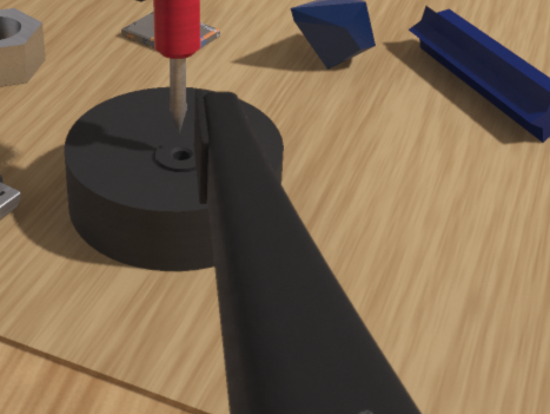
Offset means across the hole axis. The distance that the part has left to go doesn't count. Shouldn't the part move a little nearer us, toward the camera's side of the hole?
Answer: Yes
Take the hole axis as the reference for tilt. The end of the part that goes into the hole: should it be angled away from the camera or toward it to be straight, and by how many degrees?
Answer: Away from the camera, 9°
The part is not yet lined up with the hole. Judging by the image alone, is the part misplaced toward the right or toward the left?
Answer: Toward the left
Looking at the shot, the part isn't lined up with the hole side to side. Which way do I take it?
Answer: Right
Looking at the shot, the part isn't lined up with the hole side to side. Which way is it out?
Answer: Left
